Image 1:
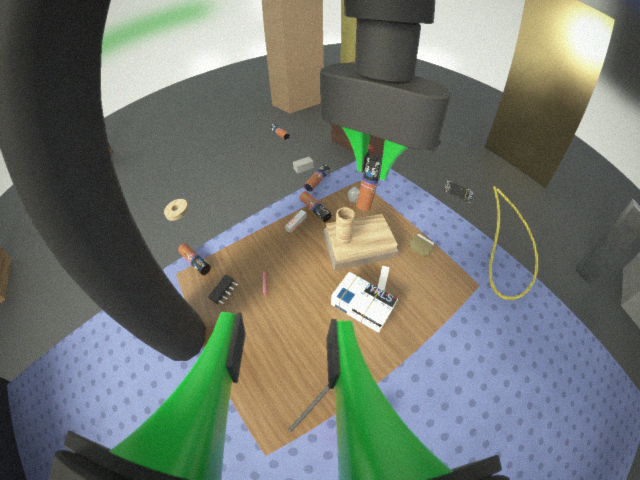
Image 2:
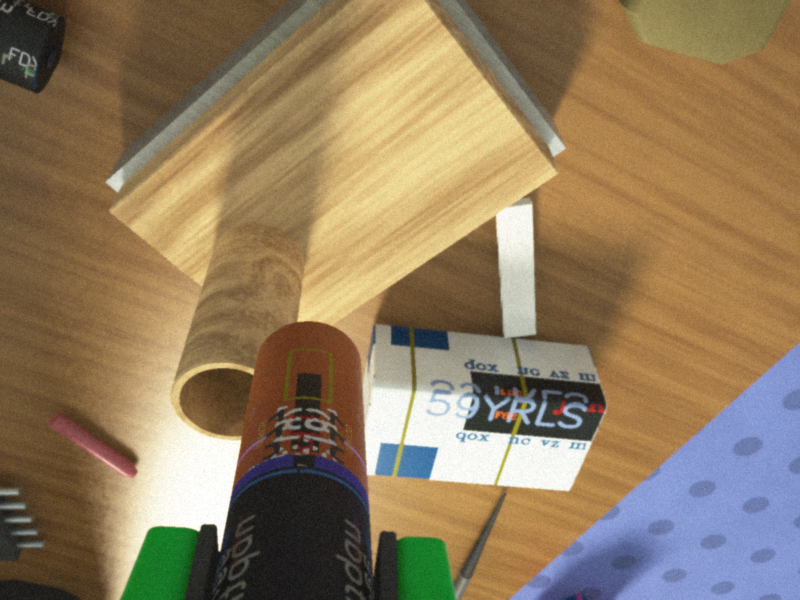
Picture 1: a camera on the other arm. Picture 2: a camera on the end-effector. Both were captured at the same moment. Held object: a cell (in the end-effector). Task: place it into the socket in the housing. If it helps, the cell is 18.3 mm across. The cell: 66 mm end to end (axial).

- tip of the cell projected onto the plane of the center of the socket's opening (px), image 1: (363, 210)
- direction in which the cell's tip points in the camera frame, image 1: [-0.12, 0.74, 0.66]
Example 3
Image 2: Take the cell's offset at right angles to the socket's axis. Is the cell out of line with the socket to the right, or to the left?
right
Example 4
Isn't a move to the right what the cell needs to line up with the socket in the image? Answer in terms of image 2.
No
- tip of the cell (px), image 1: (363, 206)
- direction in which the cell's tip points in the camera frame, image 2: [-0.07, -0.43, 0.90]
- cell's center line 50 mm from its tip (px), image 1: (372, 170)
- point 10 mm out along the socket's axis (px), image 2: (220, 443)
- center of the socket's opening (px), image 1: (345, 213)
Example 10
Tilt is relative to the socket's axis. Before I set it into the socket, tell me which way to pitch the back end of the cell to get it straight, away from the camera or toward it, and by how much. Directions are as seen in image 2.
Away from the camera by 12°
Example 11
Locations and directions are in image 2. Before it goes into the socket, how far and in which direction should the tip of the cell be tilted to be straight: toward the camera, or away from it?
12° toward the camera
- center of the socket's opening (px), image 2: (228, 403)
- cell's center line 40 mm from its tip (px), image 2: (298, 527)
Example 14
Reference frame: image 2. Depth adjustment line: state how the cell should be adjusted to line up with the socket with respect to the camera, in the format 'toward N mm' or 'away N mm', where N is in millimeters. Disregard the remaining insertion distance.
away 19 mm
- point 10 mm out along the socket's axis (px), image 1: (346, 207)
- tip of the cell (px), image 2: (309, 366)
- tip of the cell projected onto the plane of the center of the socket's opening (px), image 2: (311, 342)
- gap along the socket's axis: 6 mm
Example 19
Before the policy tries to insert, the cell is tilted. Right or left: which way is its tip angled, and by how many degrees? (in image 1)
Left, 6 degrees
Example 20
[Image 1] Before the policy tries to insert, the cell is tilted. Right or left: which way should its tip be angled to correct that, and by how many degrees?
Right, 6 degrees
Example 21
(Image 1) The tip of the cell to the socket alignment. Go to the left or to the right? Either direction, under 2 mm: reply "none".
left
